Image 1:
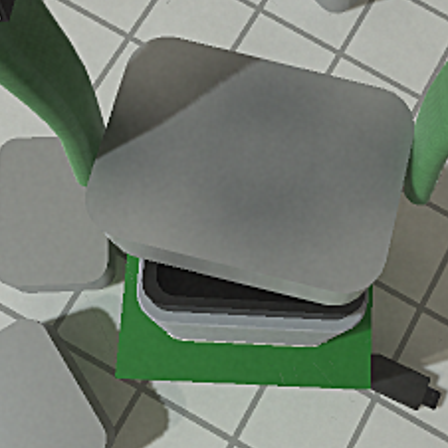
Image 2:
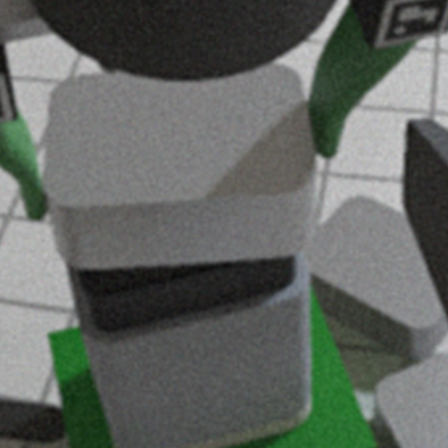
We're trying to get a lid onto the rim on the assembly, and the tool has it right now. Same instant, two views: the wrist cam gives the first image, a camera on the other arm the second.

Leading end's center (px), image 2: [182, 194]
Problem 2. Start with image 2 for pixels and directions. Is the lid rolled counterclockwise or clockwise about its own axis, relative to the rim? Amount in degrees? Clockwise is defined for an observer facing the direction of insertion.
11.3 deg clockwise
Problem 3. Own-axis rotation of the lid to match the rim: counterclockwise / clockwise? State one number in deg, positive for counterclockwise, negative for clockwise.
11.3
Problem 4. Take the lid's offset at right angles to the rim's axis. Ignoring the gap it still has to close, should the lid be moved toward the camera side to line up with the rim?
No
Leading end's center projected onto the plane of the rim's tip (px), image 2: [188, 237]
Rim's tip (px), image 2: [176, 219]
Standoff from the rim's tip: 16.8 mm
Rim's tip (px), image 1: [258, 233]
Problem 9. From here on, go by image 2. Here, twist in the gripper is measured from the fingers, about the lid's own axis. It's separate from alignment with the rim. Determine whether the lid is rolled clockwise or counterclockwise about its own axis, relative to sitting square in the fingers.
Clockwise
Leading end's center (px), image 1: [254, 189]
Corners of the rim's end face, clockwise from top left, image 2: [60, 191], [258, 144], [301, 247], [84, 301]
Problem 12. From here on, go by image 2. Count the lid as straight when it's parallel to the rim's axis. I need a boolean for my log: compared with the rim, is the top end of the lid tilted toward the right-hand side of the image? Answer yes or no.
yes
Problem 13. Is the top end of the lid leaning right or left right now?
Right
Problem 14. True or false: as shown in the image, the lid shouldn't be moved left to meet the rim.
False
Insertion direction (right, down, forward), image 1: [-0.09, 0.22, 0.97]
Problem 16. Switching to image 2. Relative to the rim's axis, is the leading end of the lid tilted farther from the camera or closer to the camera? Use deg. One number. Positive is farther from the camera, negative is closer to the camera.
-0.3
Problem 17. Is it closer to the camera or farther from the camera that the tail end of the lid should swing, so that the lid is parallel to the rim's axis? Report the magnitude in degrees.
0.3 deg closer
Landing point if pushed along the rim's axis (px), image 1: [253, 206]
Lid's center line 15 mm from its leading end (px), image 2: [179, 151]
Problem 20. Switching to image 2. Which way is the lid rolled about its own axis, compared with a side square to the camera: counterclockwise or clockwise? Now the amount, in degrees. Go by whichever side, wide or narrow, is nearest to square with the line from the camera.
1.3 deg clockwise
